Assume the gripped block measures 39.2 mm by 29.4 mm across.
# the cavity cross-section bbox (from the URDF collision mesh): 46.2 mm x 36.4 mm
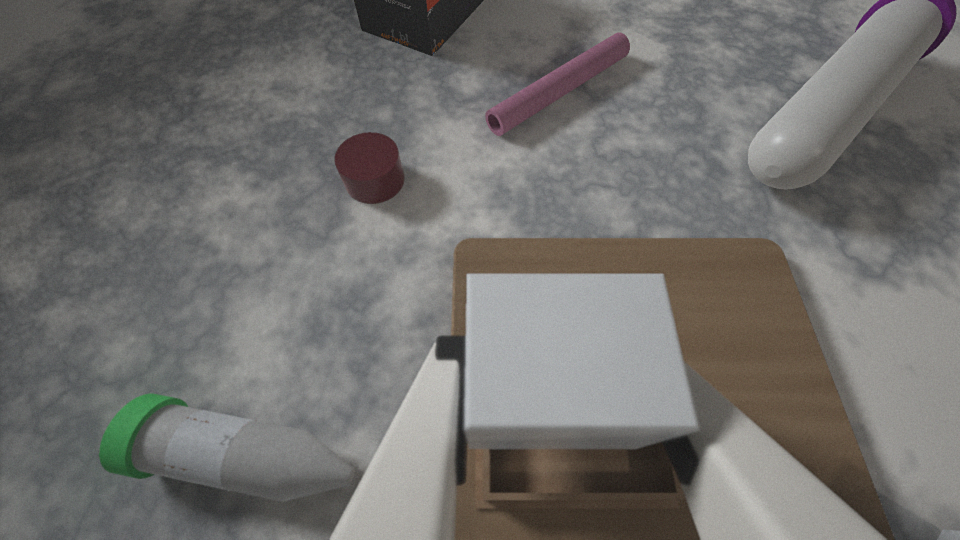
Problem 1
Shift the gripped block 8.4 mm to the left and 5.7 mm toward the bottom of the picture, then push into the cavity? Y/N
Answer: No. That move goes the wrong way. Shift the gripped block 8.4 mm to the right and 5.7 mm toward the bottom of the picture. Then guide it straight in.
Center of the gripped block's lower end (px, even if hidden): (547, 386)
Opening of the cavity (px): (575, 415)
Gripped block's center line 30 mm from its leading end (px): (569, 350)
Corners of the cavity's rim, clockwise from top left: (488, 349), (649, 349), (677, 492), (489, 492)
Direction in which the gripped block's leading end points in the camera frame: [0.00, 0.47, 0.88]
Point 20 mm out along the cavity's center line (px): (593, 401)
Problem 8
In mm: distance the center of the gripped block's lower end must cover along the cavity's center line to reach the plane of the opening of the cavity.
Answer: Unclear from nearly end-on: about 1 to 15 mm. A side view would help.
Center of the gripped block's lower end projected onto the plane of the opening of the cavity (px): (542, 393)
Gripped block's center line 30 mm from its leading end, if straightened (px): (569, 351)
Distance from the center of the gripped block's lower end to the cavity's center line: 10.2 mm
